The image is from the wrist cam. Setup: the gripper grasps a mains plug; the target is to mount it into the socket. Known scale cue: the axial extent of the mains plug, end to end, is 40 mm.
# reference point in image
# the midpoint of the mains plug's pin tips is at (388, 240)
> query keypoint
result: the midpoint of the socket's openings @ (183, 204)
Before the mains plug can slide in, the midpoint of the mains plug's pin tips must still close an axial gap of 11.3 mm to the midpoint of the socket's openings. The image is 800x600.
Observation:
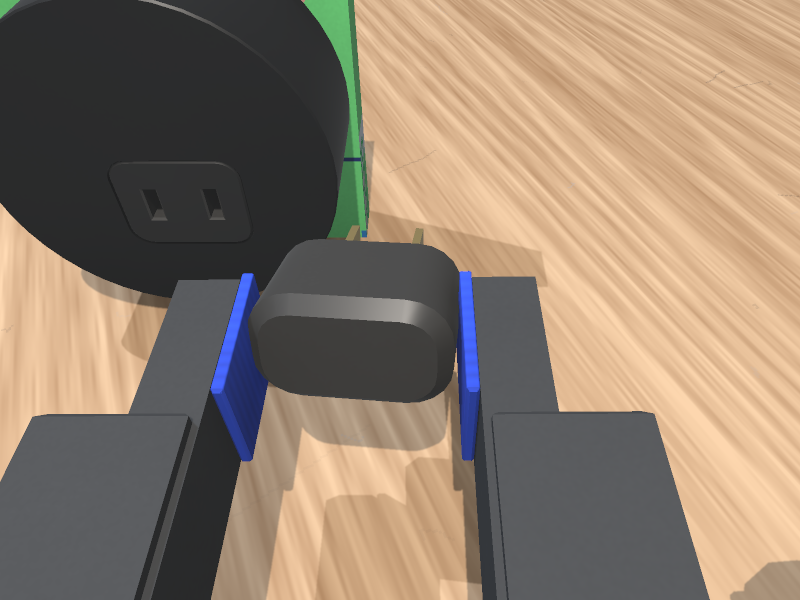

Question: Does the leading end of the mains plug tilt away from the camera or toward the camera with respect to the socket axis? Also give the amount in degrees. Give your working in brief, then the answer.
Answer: Leading end at (388, 240)
30 mm back along its center line: (359, 322)
If it were straight, that would be at (382, 359)
The difference has a component of 25.9 px toward the camera
At about 4.06 px/mm, that's 25.9 / 4.06 = 6.4 mm
Its back end leans asin(6.4 / 30) = 12° that way, so its leading end points away from the camera
So: 12° away

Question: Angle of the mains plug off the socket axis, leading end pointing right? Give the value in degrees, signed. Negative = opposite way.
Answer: 11

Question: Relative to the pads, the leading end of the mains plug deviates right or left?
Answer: Right

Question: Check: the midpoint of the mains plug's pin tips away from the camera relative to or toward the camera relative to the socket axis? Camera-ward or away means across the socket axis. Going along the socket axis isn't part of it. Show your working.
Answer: Leading end at (388, 240), socket at (183, 204)
Gap along the axis ≈ 11.3 mm
Pushed straight in, it lands at (390, 205)
Its miss has a component of 51.4 px toward the camera
Scale that way ≈ 3.65 px/mm
Offset = 51.4 / 3.65 = 14.1 mm
So: Toward

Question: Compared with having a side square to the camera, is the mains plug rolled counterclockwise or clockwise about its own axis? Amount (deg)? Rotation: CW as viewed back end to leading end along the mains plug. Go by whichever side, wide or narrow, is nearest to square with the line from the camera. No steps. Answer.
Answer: 19° counterclockwise
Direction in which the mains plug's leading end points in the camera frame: [0.12, -0.52, 0.85]
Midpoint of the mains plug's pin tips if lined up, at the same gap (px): (168, 239)
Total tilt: 16°
